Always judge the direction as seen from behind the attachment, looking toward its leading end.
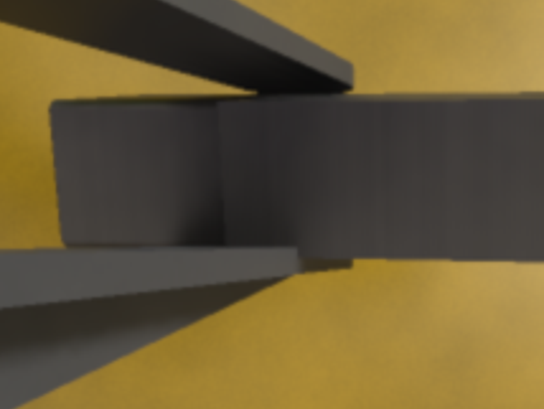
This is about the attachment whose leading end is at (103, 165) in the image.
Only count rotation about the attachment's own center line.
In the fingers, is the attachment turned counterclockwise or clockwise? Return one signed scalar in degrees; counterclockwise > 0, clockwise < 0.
11

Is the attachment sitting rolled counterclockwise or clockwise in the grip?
counterclockwise
